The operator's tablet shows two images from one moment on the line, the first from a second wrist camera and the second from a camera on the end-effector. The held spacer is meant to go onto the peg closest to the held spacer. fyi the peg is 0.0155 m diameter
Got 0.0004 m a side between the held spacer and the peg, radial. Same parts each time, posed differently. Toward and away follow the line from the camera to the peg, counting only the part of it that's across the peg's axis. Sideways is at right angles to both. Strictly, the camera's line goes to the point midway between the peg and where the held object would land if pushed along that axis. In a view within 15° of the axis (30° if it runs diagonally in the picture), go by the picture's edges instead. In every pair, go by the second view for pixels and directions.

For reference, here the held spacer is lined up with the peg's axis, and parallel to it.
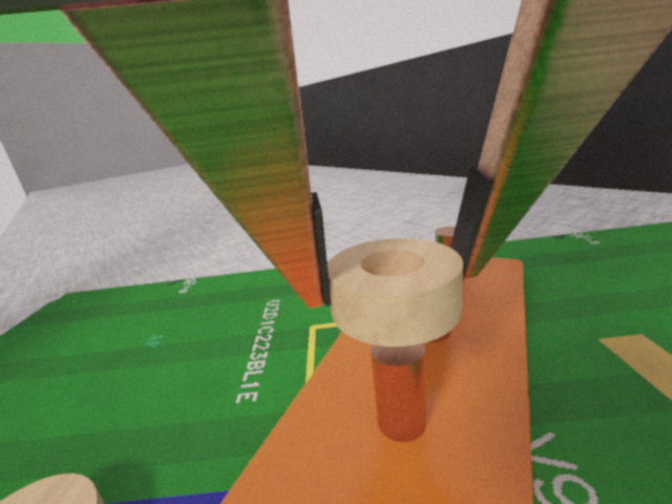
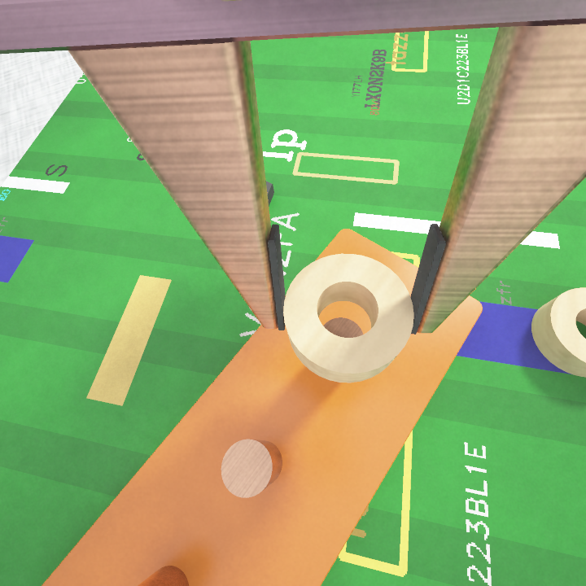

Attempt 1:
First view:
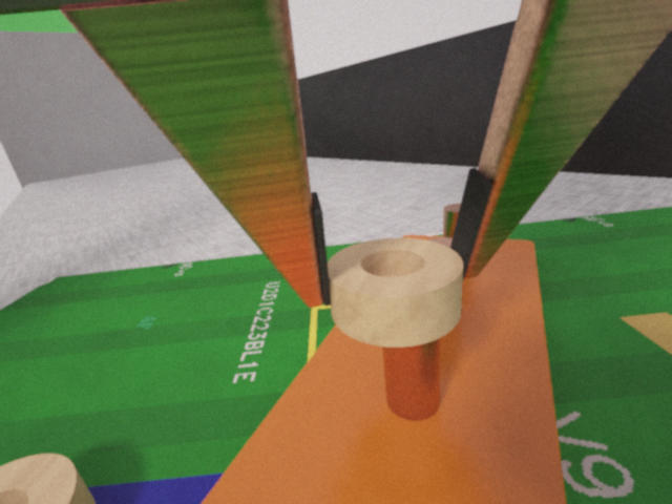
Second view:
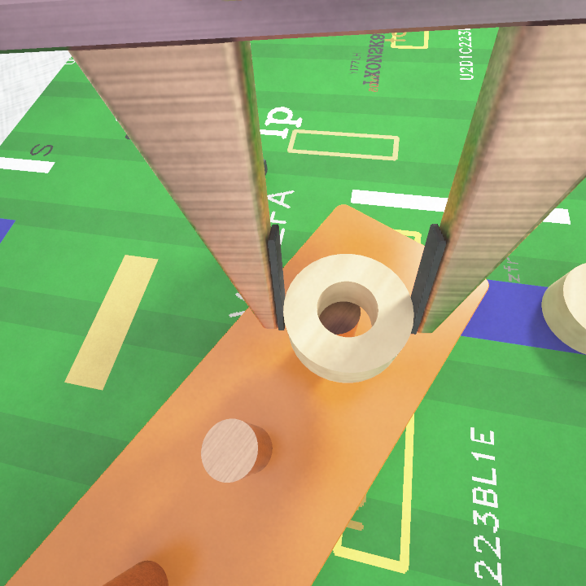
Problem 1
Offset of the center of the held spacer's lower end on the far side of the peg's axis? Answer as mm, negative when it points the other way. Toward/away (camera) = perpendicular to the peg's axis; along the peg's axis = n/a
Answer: -4.6
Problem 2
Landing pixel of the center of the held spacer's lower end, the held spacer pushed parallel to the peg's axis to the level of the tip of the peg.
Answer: (344, 326)

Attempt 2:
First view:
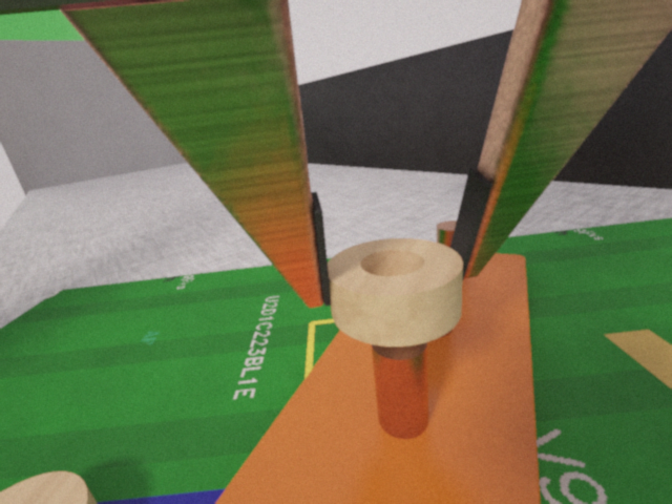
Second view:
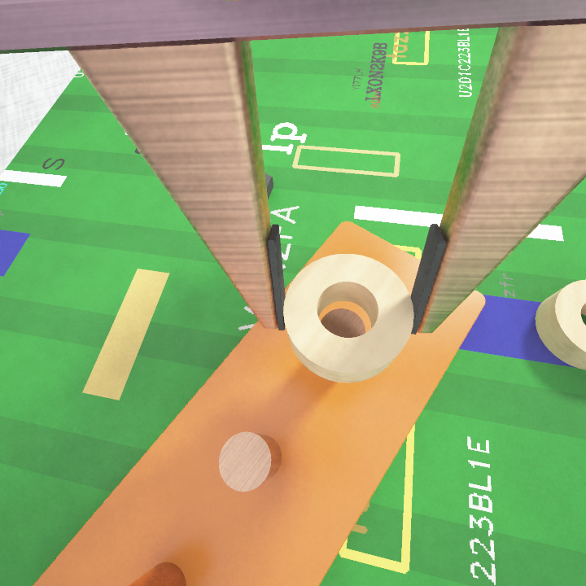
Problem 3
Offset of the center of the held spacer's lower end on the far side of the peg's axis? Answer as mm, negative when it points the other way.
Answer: -1.9
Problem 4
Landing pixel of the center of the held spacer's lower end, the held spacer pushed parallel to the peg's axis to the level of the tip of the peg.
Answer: (342, 335)

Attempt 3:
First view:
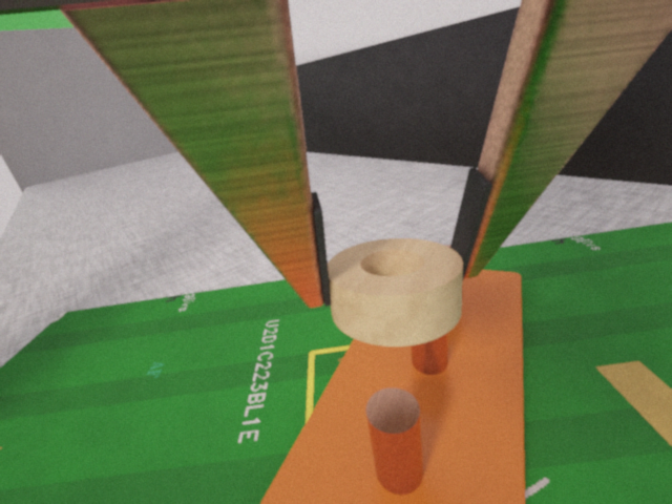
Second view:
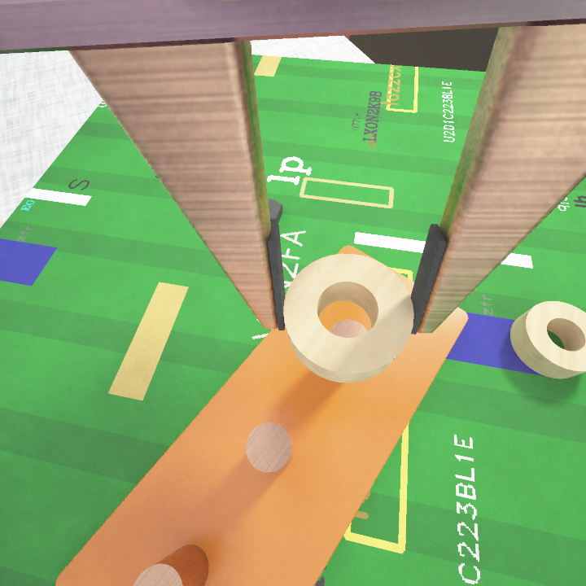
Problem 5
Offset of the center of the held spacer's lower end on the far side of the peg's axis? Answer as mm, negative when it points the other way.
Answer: -9.0
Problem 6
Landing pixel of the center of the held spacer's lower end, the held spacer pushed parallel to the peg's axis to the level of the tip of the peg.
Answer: (335, 355)

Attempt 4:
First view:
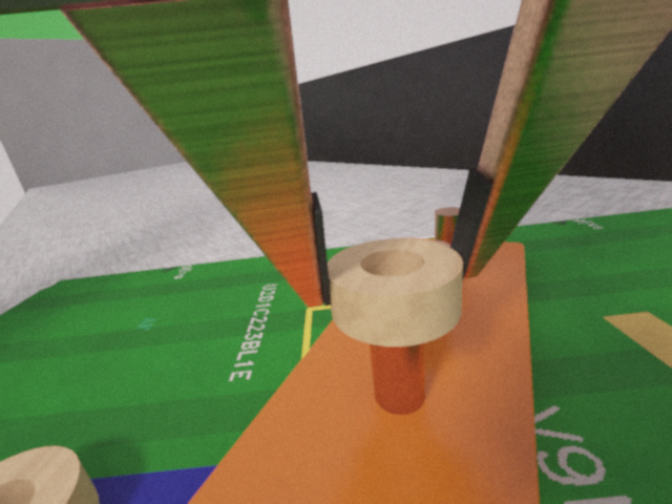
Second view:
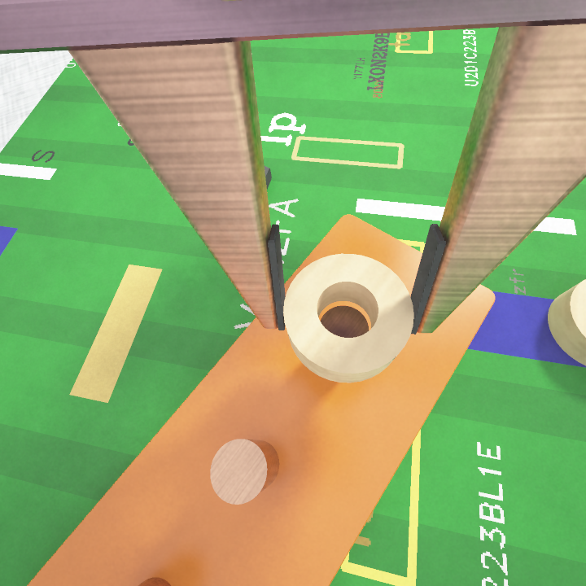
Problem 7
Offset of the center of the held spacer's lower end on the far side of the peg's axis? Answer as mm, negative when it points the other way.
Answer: 0.1
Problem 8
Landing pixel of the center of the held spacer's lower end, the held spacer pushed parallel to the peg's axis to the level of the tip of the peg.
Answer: (343, 328)

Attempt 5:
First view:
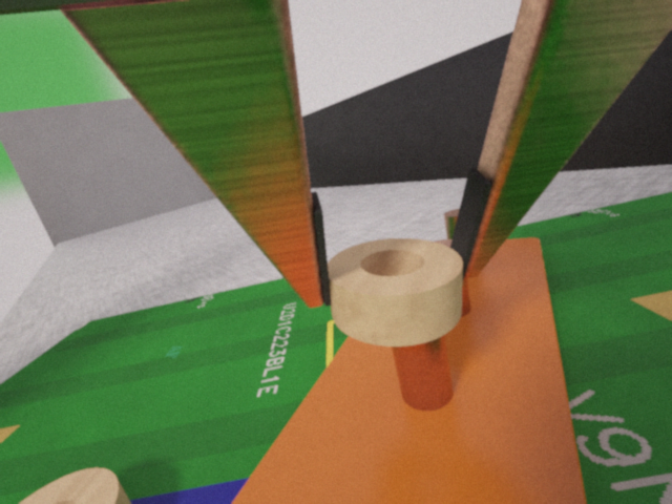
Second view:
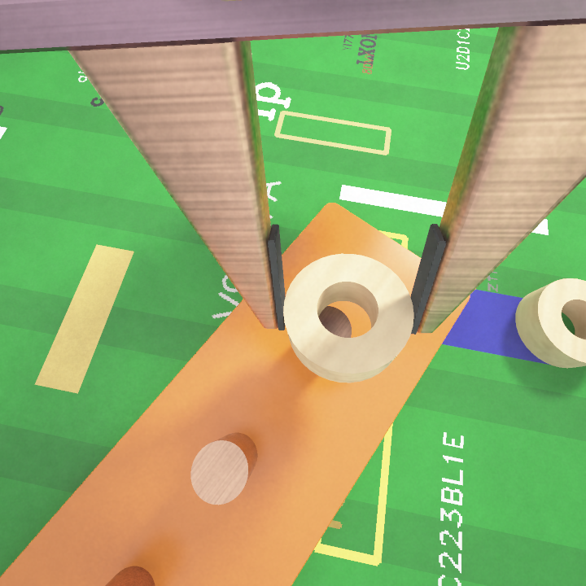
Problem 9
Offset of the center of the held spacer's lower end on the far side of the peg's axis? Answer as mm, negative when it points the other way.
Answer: 3.3
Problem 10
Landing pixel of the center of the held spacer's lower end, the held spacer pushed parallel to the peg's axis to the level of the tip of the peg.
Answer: (342, 327)
